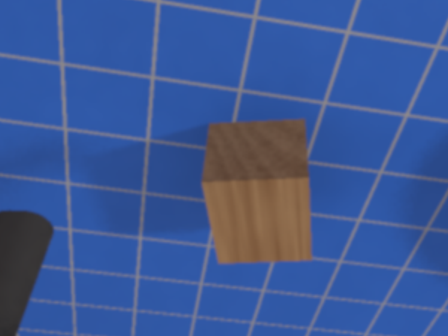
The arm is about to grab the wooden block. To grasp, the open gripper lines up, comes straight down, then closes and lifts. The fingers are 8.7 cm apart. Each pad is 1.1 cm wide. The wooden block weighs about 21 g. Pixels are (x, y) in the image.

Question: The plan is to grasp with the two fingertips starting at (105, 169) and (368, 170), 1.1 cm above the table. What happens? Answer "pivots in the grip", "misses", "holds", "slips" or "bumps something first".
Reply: holds
